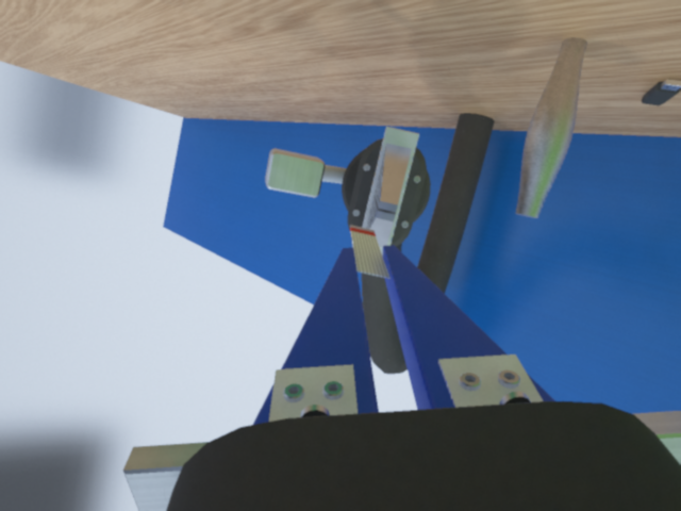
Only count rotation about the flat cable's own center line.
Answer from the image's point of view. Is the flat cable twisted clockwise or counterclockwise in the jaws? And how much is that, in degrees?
clockwise, 16°
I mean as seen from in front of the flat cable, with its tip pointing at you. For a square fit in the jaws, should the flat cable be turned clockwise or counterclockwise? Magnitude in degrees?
clockwise, 16°
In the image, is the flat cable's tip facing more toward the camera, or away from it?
away
